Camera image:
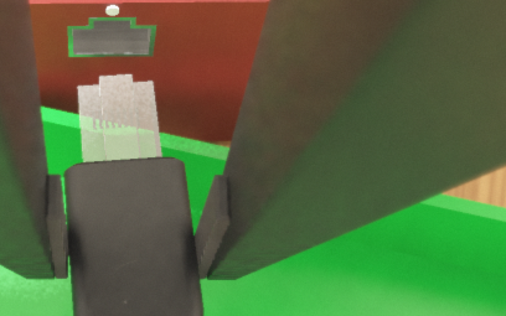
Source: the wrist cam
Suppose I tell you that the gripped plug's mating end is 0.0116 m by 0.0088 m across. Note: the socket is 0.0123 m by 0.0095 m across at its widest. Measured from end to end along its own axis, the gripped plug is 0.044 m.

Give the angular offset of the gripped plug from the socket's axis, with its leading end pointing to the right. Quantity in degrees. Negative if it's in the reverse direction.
-3.7

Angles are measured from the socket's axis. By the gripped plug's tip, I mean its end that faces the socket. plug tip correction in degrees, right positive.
3.7

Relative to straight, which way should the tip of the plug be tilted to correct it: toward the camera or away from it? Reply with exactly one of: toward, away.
toward

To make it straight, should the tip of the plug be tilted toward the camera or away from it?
The tip should be tilted 4.2° toward the camera.

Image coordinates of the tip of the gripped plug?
(114, 94)

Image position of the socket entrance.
(111, 41)

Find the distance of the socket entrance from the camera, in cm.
14.2 cm

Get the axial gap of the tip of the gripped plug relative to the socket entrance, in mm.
9.7

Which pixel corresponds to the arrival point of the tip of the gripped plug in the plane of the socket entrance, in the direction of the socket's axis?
(113, 41)

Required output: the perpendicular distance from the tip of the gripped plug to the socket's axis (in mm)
0.4
